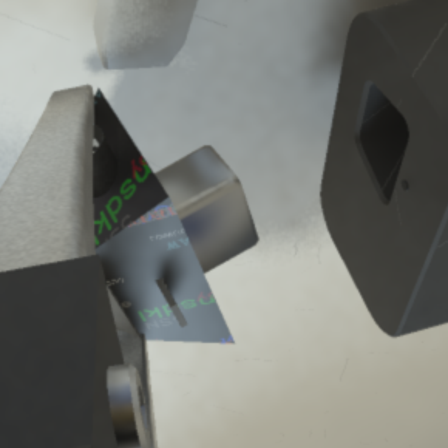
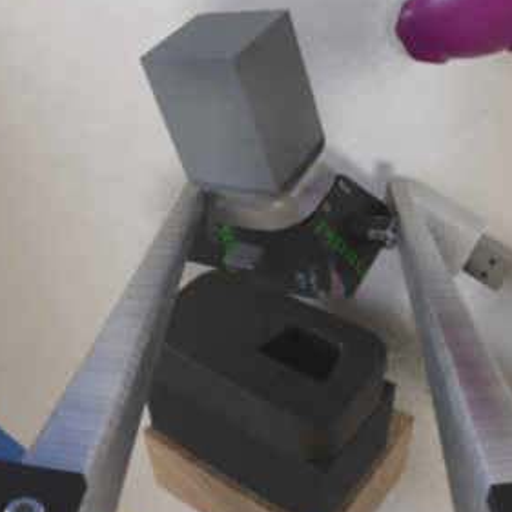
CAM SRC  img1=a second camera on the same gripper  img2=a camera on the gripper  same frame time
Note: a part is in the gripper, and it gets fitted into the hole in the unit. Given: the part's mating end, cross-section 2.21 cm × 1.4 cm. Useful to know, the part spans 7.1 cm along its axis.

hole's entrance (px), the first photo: [378, 139]
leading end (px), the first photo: [233, 189]
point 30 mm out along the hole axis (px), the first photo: [225, 181]
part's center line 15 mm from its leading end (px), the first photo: [163, 228]
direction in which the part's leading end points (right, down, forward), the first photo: [0.87, -0.49, -0.02]
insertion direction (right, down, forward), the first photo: [0.97, -0.26, 0.03]
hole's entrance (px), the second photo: [304, 349]
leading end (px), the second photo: [297, 275]
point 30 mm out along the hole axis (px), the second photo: [304, 272]
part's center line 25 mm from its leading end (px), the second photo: [271, 203]
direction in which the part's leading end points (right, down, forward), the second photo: [0.27, 0.86, 0.43]
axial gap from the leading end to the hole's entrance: 28.9 mm
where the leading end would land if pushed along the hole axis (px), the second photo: [297, 349]
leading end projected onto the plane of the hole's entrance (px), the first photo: [379, 149]
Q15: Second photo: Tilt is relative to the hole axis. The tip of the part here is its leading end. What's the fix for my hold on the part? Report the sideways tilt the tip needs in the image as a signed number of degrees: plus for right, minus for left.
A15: -14°
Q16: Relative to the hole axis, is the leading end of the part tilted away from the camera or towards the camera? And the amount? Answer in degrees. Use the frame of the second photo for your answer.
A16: away, 2°
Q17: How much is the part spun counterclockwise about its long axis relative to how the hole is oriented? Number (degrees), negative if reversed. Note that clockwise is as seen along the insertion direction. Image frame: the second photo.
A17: 4
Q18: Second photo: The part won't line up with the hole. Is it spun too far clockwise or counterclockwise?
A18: It's spun 4° too far counterclockwise.
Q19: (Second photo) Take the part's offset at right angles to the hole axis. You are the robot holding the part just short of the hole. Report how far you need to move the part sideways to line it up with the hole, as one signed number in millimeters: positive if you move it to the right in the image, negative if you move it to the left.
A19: +2.0 mm
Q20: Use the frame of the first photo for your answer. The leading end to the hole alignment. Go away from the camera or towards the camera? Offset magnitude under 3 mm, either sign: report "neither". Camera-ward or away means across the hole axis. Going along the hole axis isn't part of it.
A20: neither
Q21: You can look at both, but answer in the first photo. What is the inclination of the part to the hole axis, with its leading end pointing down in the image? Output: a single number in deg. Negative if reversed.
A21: -14
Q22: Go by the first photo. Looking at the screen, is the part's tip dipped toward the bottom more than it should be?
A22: No
